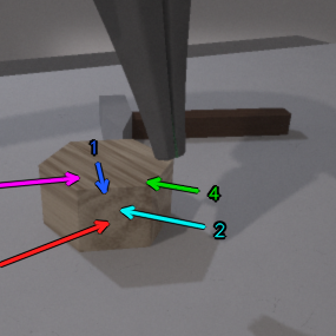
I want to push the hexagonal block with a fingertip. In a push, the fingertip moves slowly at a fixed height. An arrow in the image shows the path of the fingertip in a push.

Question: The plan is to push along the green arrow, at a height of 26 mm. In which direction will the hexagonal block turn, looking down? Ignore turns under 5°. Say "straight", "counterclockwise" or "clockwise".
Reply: counterclockwise
